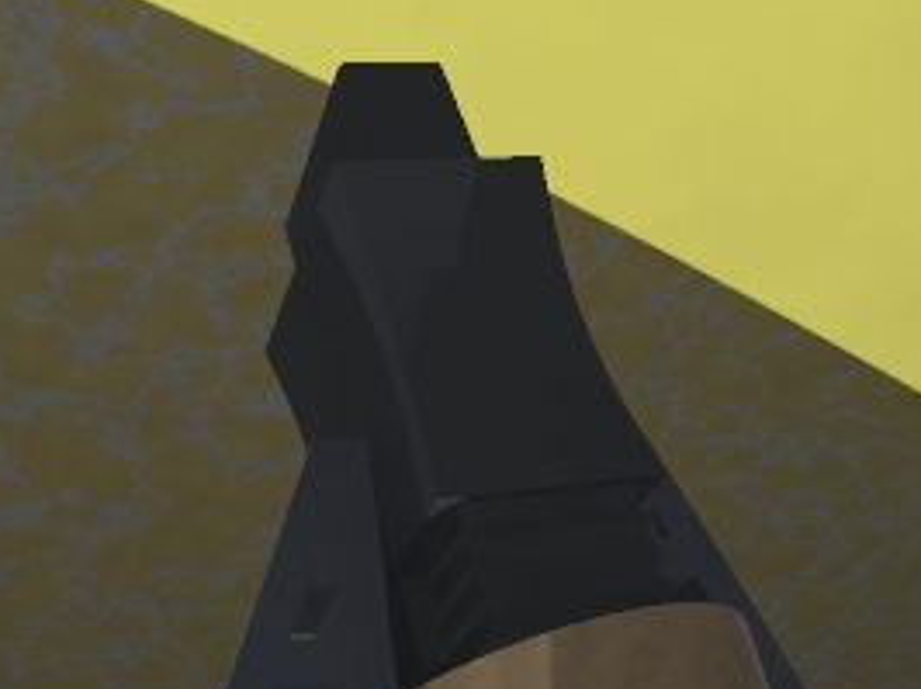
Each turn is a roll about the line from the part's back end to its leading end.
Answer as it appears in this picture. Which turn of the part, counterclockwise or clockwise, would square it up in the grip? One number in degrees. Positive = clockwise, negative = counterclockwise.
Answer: -6.3
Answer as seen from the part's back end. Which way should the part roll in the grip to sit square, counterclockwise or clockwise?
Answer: counterclockwise
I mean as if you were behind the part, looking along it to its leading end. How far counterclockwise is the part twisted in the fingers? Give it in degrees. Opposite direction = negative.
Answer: -6.3
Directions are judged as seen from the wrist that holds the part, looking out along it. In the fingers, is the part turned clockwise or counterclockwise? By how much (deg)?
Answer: 6.3° clockwise
